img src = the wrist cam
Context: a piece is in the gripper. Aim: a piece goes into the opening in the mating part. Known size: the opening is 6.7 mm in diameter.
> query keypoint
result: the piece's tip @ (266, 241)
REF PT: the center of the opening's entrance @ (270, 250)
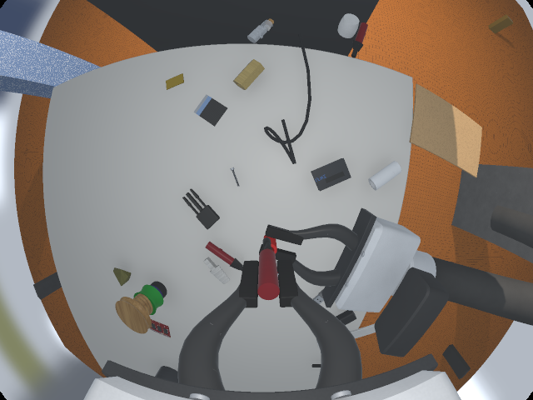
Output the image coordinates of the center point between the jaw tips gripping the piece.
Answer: (267, 265)
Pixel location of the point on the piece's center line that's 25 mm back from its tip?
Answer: (267, 255)
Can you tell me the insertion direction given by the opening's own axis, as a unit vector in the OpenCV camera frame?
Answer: [-0.01, -0.25, 0.97]
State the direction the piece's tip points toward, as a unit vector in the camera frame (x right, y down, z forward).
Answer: [-0.01, -0.18, 0.98]
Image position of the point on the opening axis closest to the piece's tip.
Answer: (270, 253)
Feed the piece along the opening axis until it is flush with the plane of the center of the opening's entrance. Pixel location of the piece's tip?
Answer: (266, 238)
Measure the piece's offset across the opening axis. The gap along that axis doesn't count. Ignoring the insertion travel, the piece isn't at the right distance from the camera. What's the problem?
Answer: It's too close to the camera.
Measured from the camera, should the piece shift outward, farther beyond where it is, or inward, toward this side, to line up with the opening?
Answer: Outward
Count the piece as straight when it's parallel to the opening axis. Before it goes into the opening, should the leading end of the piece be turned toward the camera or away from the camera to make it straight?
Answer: toward
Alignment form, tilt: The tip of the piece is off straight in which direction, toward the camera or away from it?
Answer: The tip is off straight by 4° away from the camera.
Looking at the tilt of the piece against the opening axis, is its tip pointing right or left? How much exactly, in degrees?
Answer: 0 degrees
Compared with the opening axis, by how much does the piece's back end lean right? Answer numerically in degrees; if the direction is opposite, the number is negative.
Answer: 0
